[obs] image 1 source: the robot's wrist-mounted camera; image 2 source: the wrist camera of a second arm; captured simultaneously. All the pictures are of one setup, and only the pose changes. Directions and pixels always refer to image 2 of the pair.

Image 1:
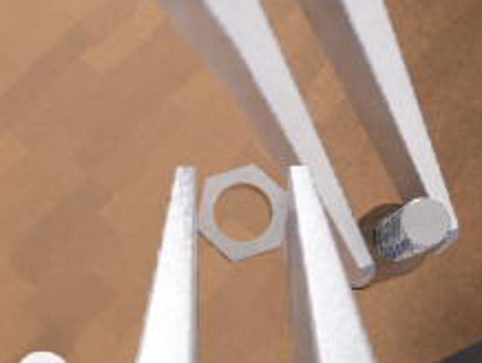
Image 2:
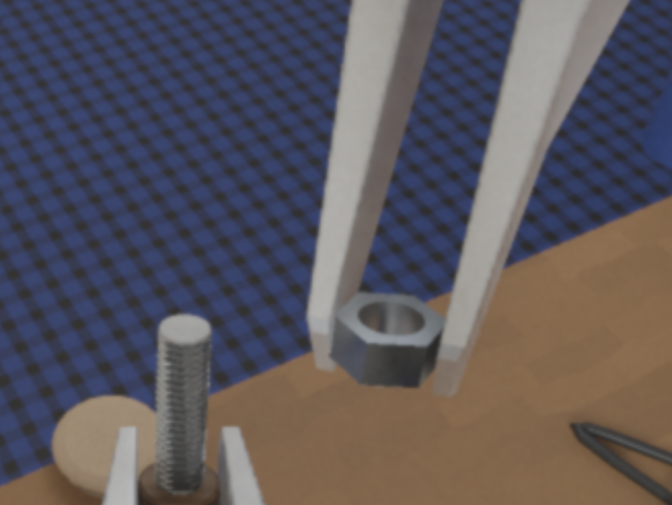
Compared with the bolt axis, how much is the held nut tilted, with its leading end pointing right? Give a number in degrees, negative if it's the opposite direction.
0

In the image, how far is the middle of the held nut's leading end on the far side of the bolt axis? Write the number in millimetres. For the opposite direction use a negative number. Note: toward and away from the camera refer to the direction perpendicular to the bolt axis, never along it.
-7

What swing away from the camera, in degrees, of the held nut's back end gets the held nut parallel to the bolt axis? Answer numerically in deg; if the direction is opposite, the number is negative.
0
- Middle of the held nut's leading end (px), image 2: (383, 361)
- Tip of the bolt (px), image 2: (185, 327)
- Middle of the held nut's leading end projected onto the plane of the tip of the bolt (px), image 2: (381, 373)
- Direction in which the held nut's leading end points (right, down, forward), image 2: [-0.01, 0.83, 0.56]

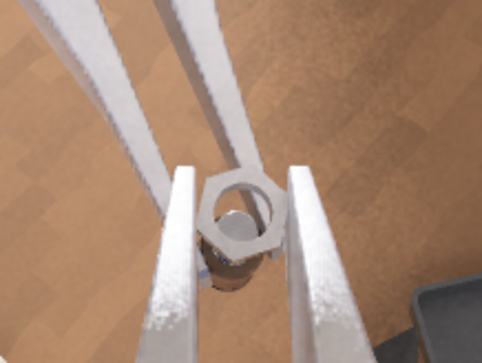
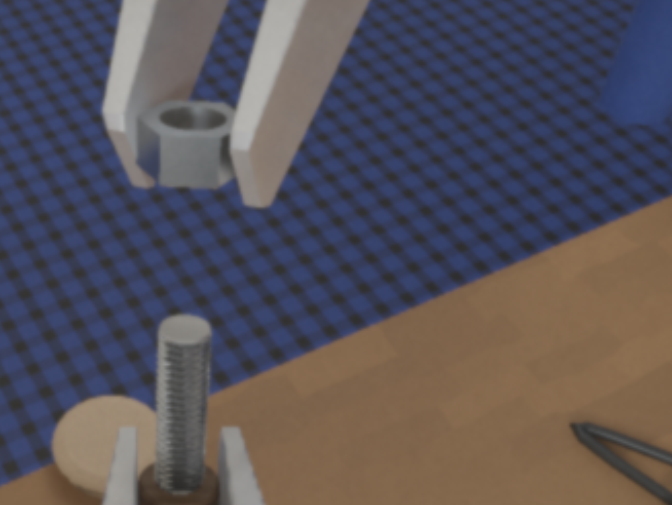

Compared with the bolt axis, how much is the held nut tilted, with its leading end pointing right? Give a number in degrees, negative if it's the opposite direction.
0

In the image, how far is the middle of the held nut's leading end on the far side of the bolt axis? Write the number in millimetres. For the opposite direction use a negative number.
0

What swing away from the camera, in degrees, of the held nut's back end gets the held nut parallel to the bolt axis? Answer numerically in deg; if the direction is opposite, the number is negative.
0
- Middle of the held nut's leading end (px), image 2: (191, 168)
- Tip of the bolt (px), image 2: (185, 327)
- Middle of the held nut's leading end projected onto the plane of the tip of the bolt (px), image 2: (185, 327)
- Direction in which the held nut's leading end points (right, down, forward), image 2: [-0.01, 0.83, 0.56]
